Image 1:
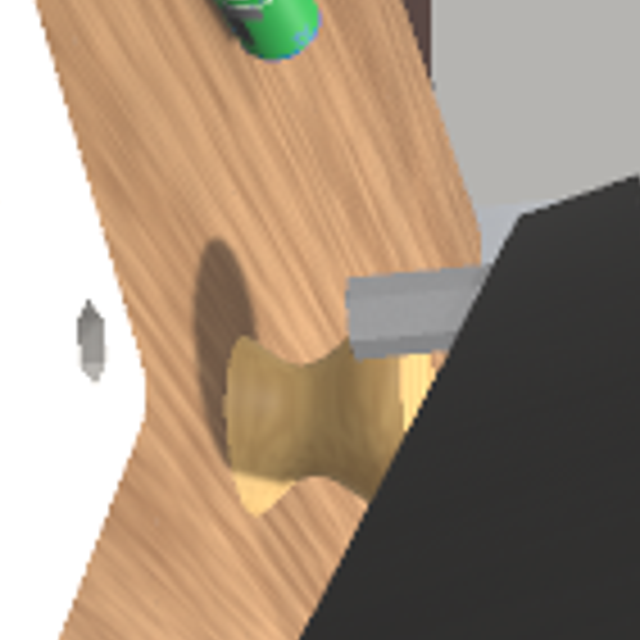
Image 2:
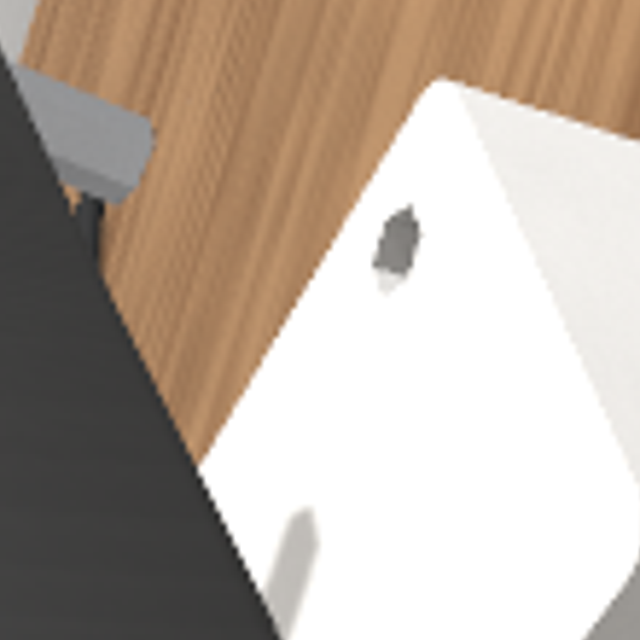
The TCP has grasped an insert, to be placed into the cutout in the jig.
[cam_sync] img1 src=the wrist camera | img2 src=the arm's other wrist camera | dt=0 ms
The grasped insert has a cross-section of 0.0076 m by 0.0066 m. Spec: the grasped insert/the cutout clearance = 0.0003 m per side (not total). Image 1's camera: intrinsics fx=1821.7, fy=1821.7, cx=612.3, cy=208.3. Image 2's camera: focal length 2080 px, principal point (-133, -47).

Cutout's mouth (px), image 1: (92, 342)
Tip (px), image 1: (350, 319)
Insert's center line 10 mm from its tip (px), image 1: (458, 308)
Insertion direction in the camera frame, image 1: [-0.99, 0.10, 0.06]
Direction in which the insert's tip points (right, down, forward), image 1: [-0.99, 0.10, -0.05]
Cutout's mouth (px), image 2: (396, 250)
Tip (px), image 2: (135, 163)
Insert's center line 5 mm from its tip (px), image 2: (81, 140)
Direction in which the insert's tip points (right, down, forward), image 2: [0.91, 0.39, 0.12]
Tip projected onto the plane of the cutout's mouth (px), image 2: (397, 243)
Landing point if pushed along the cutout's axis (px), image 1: (94, 343)
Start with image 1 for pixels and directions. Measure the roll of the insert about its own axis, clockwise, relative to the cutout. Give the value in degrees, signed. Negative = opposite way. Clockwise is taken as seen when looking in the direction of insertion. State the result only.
0
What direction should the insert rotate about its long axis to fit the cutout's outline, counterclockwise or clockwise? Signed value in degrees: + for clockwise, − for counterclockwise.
0
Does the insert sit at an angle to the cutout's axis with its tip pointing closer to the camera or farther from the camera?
Closer
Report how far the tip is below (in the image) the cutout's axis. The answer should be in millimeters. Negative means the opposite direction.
0.1
